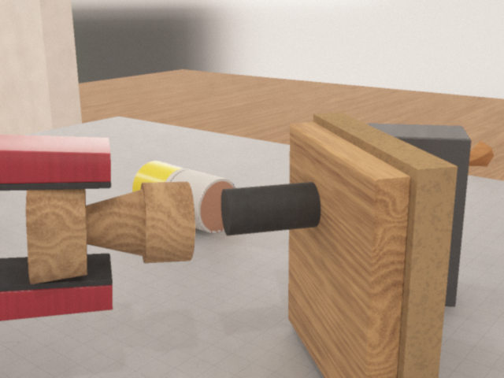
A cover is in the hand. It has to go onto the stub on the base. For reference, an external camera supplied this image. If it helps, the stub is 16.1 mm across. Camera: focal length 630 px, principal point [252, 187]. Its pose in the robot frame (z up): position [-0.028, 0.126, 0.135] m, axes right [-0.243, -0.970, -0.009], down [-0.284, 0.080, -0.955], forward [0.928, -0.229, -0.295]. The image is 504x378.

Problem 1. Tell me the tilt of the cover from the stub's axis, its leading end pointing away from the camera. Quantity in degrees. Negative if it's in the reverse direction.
+1

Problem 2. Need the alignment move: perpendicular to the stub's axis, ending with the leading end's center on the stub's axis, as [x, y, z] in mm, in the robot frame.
[-2.1, 0.0, 2.7]

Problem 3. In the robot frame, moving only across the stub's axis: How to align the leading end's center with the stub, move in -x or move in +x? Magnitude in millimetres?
2 mm -x

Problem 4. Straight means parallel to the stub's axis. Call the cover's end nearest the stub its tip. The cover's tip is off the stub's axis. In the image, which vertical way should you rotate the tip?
Up

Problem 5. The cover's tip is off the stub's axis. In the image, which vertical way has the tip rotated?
Down

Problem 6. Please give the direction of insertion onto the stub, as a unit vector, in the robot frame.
[0.00, -1.00, 0.00]

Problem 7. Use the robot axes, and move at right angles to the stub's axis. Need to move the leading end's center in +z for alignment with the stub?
Yes
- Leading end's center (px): [188, 221]
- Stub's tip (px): [225, 212]
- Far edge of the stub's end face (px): [221, 212]
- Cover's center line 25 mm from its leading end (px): [113, 223]
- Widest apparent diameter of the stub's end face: 47 px
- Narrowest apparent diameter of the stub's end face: 9 px
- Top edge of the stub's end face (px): [223, 189]
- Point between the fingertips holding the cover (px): [110, 222]
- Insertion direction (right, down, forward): [0.97, -0.08, 0.23]
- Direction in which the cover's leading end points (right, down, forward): [0.97, -0.02, 0.25]
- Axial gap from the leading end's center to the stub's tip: 12 mm
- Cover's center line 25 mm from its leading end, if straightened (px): [114, 228]
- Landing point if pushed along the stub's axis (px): [224, 217]
